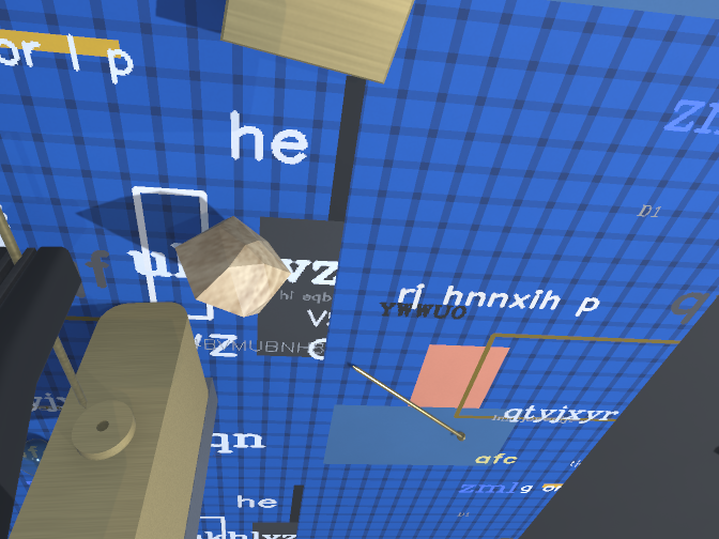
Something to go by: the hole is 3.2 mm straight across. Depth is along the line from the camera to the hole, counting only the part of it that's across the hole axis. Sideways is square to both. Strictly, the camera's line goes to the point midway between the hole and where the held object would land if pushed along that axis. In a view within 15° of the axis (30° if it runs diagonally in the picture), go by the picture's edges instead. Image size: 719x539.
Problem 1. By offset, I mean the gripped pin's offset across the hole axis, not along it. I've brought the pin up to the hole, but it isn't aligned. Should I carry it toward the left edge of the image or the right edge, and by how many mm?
The right edge, 1.4 mm
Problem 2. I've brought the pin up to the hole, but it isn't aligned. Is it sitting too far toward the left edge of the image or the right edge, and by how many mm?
The left edge, 1.4 mm
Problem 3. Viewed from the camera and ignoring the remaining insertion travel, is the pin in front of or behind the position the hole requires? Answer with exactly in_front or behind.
in_front
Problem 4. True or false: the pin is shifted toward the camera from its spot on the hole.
True
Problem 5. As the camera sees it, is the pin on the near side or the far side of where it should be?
the near side
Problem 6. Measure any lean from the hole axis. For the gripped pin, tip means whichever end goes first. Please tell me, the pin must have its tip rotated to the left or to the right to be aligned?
To the right.
